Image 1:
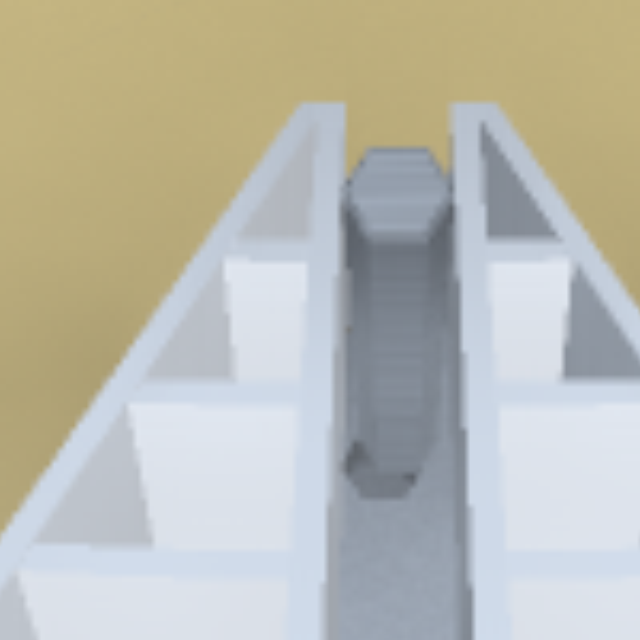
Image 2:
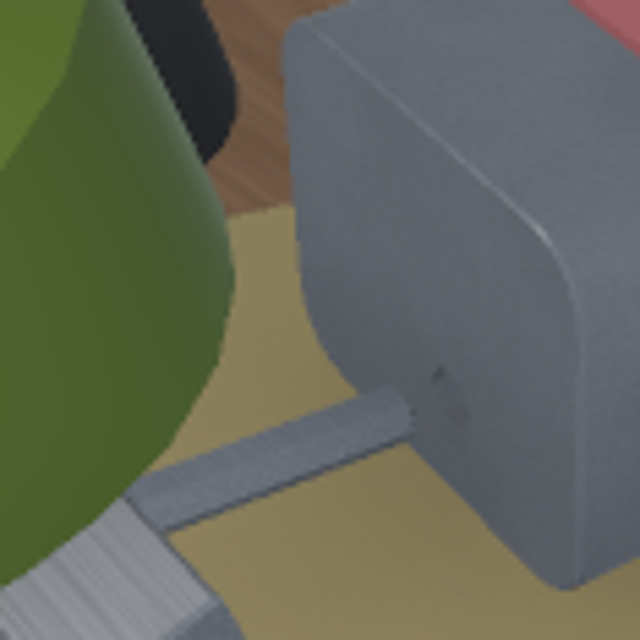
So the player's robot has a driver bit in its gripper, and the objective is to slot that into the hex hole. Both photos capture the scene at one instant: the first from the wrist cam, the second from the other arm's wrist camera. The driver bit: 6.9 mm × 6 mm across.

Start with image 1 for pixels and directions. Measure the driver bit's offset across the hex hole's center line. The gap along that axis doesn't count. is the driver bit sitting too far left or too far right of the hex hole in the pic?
too far right
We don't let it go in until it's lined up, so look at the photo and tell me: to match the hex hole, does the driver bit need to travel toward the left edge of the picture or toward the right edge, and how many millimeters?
Toward the left edge, 1.1 mm
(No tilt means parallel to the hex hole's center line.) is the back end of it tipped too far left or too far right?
left
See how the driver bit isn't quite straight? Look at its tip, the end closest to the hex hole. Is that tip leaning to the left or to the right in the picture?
Right
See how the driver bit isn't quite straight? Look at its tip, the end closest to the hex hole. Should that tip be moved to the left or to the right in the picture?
Left
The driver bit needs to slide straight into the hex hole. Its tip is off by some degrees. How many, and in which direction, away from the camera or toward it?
7.5 degrees, away from the camera.
